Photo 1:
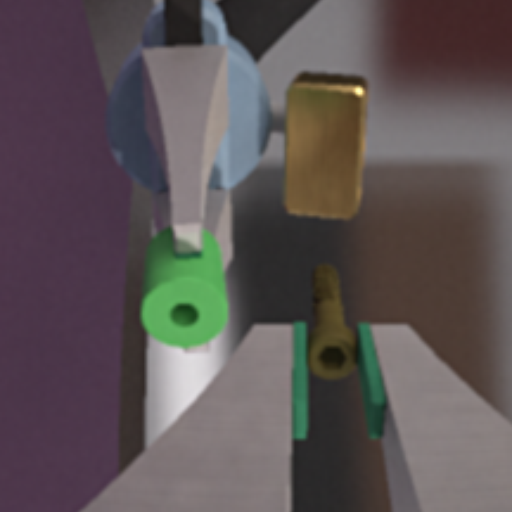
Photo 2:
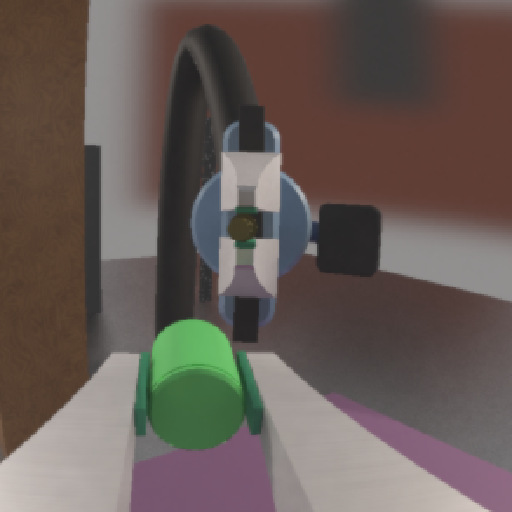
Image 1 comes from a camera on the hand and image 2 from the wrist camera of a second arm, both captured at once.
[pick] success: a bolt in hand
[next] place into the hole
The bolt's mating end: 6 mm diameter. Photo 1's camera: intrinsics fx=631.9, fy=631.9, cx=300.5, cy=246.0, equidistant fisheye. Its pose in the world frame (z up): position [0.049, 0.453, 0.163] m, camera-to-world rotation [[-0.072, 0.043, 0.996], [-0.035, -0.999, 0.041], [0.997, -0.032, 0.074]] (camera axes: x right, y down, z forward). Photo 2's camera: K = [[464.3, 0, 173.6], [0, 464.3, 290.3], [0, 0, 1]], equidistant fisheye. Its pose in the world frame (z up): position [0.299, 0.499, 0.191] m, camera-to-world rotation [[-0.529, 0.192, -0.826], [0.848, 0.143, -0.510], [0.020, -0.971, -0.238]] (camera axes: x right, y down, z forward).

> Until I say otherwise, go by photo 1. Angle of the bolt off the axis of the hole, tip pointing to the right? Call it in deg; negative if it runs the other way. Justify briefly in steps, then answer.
Tip at (324, 276)
30 mm back along its center line: (330, 336)
If it were straight, that would be at (355, 360)
The difference has a component of 22.2 px to the left
At about 5.29 px/mm, that's 22.2 / 5.29 = 4.2 mm
Its tail end leans asin(4.2 / 30) = 8° that way, so its tip points to the right
Answer: 8
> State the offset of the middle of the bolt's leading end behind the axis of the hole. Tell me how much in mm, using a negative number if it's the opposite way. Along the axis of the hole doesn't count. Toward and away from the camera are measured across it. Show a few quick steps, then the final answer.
Photo 1: tip at (324, 276), hole at (184, 315)
Photo 2: tip at (238, 229), hole at (191, 356)
Let g be the gap along the axis, d the offset away from photo 1's camera, and s the offset to the right in photo 1
s ≈ 33.9 mm
In photo 1 it looks -8.3 mm out along the axis: 0.59 g + 0.79 d - 0.15 s = -8.3
In photo 2 it looks 15.1 mm across the axis (right is positive): -0.97 d + 0.23 s = 15.1
Solving: g = 4.6 mm, d = -7.5 mm
Answer: -7.5
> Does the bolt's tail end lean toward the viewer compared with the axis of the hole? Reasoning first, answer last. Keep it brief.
If it were straight, the bolt would be seen about 35° from end-on
It's seen about 22° from end-on
Its tail end leans 35 - 22 = 13° toward the viewer, so its tip points away from the viewer
Answer: yes
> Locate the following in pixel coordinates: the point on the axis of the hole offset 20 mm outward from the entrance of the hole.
(185, 369)
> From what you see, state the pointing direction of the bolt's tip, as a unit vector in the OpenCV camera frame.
[0.00, -0.33, 0.94]
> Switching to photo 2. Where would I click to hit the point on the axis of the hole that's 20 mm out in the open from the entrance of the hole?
(188, 326)
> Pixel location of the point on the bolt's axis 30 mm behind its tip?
(242, 227)
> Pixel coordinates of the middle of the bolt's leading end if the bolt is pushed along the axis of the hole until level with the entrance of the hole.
(241, 233)
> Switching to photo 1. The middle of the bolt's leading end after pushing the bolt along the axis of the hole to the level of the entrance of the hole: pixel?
(320, 265)
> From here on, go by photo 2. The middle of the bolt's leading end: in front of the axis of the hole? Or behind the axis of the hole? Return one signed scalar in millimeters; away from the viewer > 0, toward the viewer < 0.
-27.9
